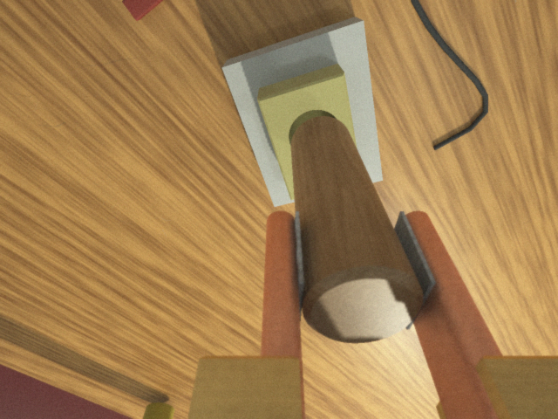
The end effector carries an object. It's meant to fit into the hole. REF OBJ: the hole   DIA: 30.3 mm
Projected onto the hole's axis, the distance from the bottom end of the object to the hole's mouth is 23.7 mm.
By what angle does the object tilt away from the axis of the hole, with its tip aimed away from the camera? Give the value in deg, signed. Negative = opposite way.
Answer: -0.3
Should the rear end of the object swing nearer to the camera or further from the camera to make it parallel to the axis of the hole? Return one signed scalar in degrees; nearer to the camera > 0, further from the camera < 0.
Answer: 0.3
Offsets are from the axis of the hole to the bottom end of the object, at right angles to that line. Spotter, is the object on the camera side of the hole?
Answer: Yes
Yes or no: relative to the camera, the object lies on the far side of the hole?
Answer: No
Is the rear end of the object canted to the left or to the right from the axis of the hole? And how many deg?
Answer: left, 0.1°
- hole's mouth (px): (315, 136)
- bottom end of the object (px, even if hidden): (320, 144)
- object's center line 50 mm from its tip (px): (334, 201)
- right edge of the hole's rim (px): (341, 128)
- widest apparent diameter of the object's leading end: 52 px
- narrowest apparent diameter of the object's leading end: 47 px
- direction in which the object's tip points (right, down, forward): [0.00, -0.59, 0.81]
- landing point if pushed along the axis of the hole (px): (315, 126)
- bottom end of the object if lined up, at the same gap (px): (319, 154)
